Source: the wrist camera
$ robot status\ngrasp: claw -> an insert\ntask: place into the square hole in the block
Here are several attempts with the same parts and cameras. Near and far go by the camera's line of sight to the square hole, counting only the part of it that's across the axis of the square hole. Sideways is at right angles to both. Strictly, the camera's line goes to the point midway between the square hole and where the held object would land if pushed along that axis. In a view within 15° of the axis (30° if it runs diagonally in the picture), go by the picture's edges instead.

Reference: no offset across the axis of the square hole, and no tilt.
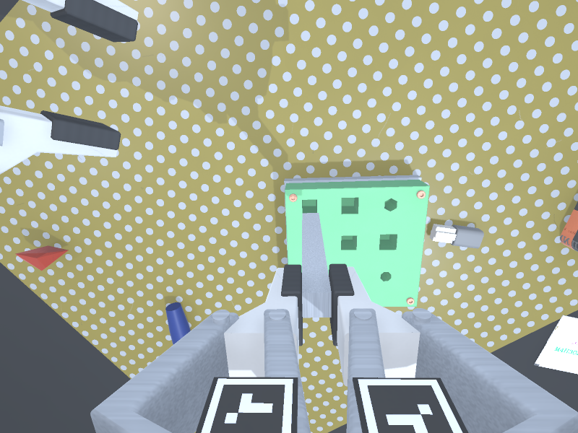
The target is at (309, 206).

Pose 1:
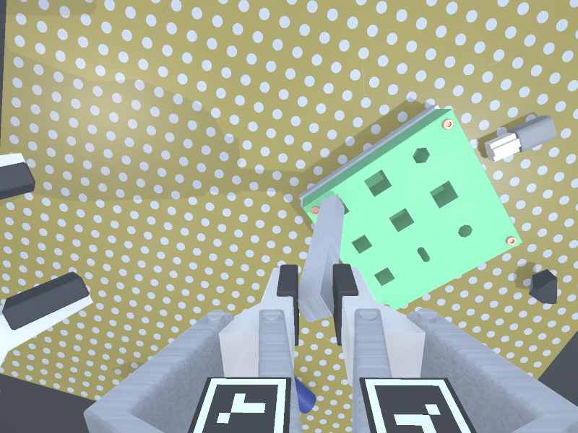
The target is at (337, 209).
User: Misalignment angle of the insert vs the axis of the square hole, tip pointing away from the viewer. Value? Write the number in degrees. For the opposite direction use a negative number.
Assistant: -4

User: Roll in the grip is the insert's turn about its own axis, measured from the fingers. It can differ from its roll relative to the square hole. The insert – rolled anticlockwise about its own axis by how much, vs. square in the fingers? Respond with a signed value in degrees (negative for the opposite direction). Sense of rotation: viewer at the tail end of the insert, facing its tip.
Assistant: 27

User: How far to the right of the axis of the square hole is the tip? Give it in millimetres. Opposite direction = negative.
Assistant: -1

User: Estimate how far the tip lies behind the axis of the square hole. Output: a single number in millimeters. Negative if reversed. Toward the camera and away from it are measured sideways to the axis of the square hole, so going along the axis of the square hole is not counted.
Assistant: -5

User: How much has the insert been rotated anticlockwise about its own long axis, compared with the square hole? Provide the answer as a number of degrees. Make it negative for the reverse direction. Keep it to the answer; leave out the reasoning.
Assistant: -7
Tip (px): (333, 204)

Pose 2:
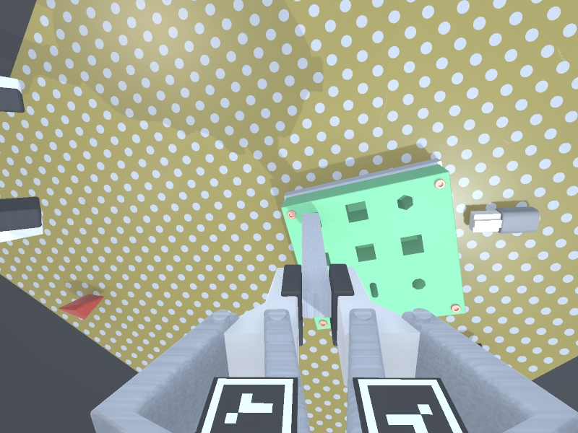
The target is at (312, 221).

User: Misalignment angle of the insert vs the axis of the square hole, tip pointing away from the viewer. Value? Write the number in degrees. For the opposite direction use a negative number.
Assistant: 4

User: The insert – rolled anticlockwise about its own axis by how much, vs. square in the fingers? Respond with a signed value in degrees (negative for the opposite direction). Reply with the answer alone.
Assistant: 0

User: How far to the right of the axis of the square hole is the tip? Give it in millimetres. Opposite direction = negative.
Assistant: -1

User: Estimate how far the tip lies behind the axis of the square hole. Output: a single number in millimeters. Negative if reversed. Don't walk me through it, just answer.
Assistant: -1

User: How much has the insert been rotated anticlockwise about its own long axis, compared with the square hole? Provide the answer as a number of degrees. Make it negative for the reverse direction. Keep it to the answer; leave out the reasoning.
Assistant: -13
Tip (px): (310, 220)

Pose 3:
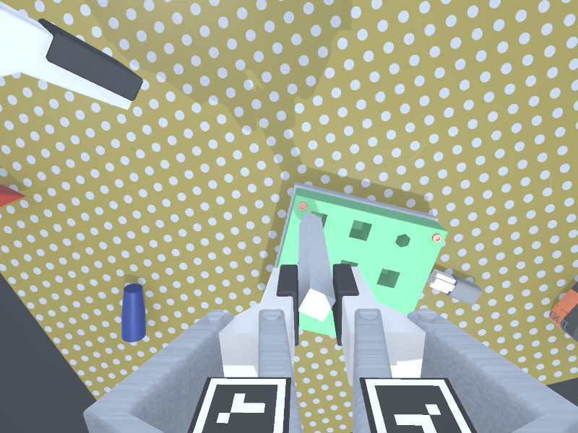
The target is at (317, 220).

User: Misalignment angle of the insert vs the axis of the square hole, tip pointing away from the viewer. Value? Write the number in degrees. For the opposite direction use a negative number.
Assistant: 0

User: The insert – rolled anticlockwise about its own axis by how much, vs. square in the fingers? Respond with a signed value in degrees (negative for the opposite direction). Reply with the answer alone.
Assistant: -27

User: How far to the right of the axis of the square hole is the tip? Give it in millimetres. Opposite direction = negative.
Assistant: -4

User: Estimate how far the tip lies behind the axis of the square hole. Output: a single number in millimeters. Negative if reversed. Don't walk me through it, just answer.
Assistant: -2

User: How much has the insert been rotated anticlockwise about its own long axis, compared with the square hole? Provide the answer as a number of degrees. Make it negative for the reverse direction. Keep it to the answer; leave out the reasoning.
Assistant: -12
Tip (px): (310, 221)

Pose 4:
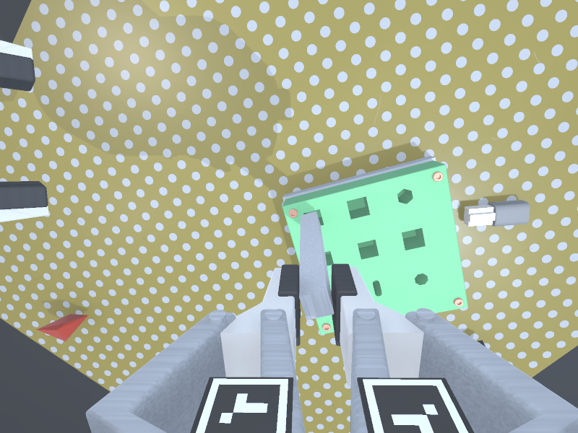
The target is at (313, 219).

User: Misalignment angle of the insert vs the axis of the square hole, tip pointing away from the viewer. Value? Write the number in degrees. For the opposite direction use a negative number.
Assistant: -2

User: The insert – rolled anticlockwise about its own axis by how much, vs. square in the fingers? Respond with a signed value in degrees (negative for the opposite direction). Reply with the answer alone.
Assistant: 15

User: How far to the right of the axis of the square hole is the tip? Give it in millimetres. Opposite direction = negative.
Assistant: -2

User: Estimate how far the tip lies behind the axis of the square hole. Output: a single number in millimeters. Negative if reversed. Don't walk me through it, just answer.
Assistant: 0

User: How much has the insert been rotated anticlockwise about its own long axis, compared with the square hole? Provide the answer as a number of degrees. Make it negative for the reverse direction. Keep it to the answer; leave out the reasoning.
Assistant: 0
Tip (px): (310, 220)

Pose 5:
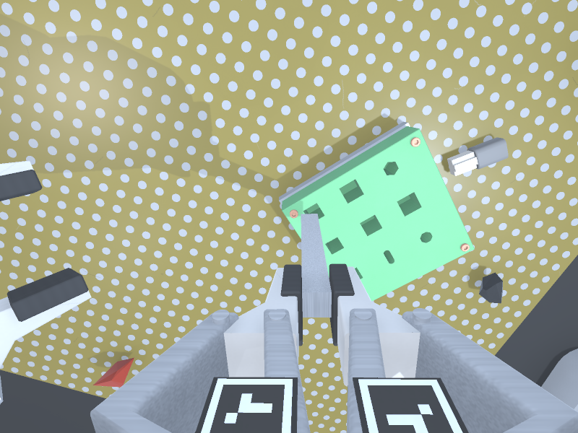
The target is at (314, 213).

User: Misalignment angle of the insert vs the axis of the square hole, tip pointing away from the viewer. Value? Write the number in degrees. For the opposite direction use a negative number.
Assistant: 3

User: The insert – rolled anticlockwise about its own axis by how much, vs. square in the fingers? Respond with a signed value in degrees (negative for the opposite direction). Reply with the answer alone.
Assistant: 0

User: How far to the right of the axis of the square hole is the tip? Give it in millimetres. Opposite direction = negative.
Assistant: -4

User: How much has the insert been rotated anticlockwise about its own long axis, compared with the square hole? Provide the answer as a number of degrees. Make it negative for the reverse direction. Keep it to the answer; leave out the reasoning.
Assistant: -30
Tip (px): (309, 221)

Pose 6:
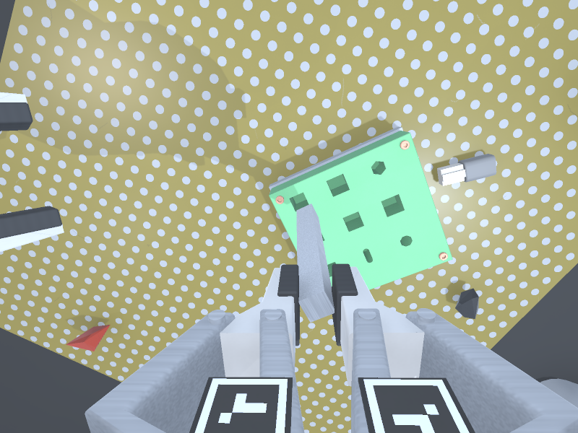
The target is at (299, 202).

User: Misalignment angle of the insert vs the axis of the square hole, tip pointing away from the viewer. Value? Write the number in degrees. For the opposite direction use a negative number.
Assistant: -3

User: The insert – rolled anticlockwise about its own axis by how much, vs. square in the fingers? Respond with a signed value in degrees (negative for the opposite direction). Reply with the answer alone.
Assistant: 25

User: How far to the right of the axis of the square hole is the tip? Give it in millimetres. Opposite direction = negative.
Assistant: 5

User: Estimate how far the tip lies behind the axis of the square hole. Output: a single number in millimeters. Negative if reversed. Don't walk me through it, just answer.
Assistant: 1

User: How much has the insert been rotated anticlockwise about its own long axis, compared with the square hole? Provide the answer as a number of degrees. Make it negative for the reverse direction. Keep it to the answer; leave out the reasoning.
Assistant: 2
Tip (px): (307, 213)

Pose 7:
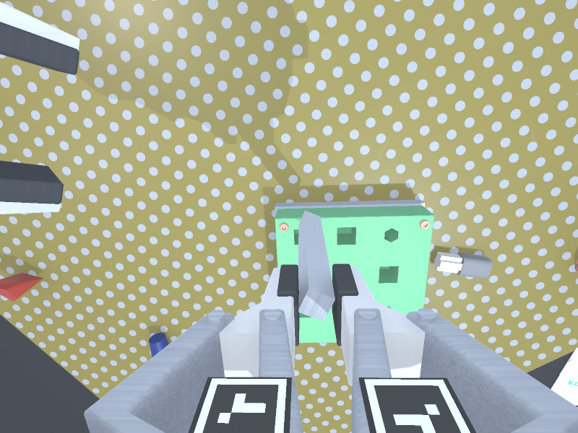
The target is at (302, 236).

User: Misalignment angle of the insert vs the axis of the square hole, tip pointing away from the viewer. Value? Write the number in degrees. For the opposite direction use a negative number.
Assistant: 0

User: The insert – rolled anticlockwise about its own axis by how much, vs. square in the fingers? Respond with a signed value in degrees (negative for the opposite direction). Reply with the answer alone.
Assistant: -24

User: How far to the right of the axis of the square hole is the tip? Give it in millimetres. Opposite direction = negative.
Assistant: 5

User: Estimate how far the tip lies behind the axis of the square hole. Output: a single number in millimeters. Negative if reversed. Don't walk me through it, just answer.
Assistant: -12

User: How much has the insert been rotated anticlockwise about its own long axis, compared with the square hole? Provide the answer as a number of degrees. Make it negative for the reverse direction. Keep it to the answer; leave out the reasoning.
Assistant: -24
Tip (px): (309, 220)
